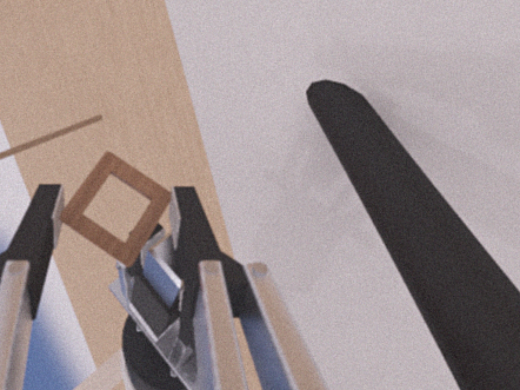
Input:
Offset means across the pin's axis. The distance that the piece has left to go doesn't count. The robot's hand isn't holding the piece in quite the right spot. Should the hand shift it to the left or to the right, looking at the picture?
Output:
It should shift it to the right.
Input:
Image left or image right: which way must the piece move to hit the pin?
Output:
Image right
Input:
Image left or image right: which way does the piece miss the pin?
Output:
Image left
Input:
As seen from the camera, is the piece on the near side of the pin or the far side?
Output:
far
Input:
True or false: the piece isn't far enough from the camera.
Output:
False
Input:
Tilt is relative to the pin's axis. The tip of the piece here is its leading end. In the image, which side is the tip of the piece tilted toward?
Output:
Left
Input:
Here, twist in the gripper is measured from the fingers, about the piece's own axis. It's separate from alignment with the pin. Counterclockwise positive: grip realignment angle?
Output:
+32°
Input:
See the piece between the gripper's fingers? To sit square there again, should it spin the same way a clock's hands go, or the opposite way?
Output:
It should spin the opposite way to a clock's hands, by 32°.
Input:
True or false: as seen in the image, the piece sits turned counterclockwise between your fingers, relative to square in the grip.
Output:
False
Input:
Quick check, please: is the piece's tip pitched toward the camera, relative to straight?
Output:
No
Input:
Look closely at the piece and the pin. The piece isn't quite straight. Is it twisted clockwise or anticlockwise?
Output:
anticlockwise
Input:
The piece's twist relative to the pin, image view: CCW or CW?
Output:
CCW
